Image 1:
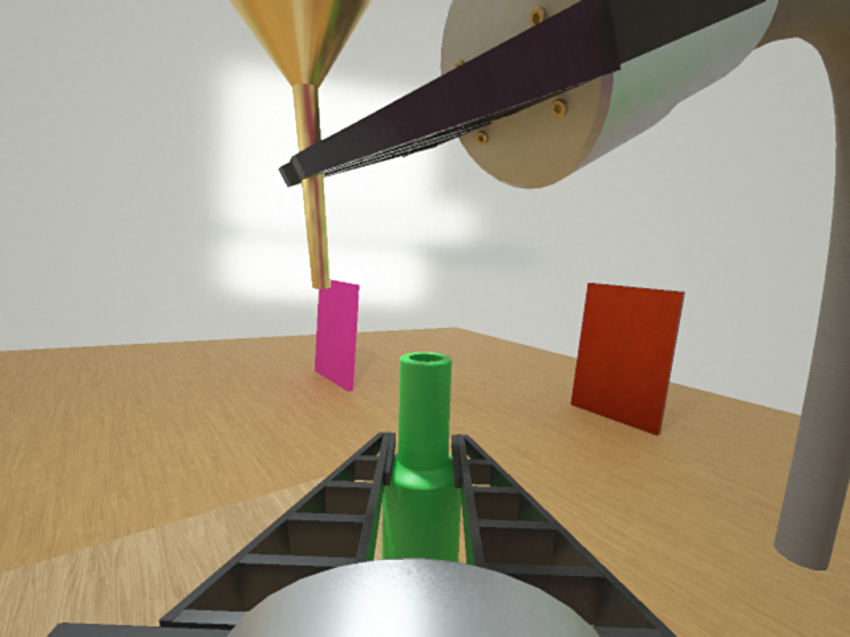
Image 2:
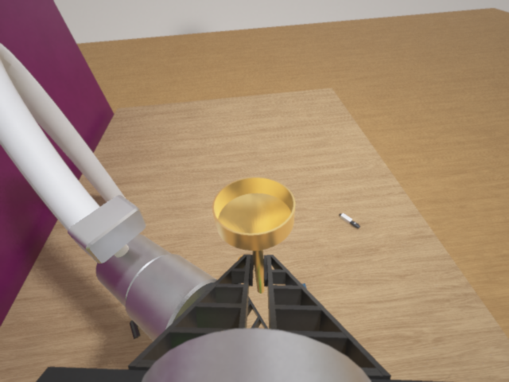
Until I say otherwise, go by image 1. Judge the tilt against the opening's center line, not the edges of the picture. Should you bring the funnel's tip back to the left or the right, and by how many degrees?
The left, 3.4°

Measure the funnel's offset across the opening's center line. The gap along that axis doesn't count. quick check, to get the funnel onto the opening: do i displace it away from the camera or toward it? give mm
away from the camera, 17 mm

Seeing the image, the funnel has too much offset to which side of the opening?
The left

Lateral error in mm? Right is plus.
-30 mm

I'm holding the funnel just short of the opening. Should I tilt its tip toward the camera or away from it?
Toward the camera.
